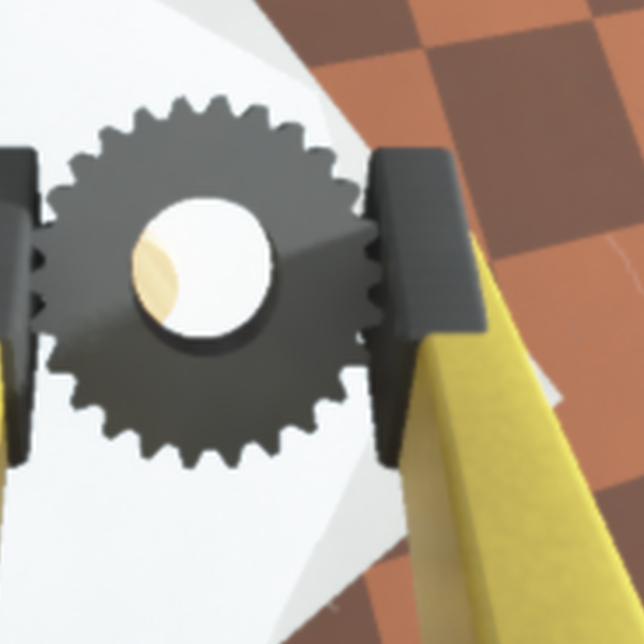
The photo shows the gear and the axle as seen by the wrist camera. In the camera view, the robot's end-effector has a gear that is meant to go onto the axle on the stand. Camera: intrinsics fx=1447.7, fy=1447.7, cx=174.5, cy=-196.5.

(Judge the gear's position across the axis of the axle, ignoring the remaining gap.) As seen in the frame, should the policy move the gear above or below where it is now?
Below
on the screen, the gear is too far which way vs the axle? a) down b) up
b
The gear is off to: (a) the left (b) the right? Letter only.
b
